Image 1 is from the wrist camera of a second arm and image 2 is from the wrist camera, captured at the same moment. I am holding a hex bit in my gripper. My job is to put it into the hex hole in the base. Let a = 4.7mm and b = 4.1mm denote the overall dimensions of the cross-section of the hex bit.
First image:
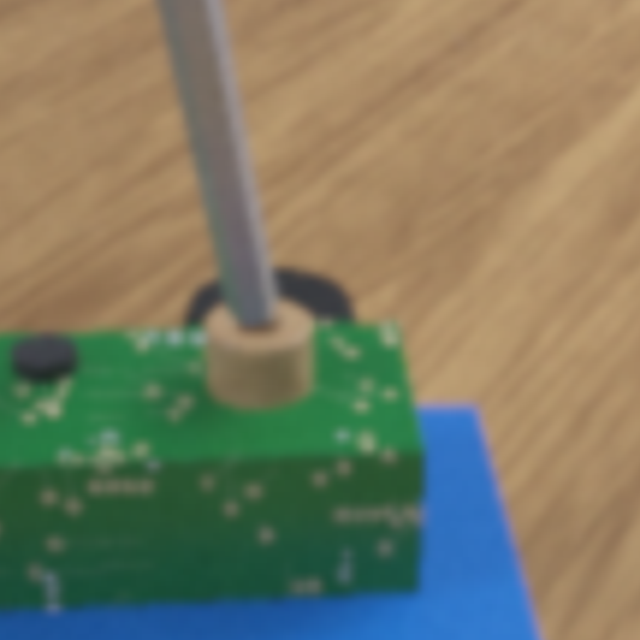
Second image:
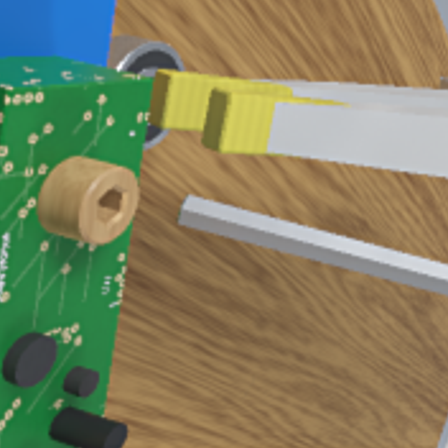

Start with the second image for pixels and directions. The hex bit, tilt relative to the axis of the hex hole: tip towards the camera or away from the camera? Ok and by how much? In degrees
21° towards
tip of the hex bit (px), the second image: (183, 209)
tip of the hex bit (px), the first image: (253, 309)
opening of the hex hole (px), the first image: (258, 321)
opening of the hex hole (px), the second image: (112, 206)
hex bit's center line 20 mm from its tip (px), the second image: (326, 247)

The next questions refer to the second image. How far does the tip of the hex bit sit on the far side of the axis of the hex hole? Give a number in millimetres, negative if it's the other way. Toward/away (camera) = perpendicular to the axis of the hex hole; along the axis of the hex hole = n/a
7.1

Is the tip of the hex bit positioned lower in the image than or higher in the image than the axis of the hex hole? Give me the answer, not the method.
higher

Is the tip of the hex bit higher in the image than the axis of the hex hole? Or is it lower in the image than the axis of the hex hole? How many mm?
2.0 mm higher
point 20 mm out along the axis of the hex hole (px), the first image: (252, 120)
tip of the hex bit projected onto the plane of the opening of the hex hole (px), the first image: (254, 359)
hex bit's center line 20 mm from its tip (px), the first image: (218, 143)
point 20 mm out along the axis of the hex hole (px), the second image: (247, 242)
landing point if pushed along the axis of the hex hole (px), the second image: (150, 200)
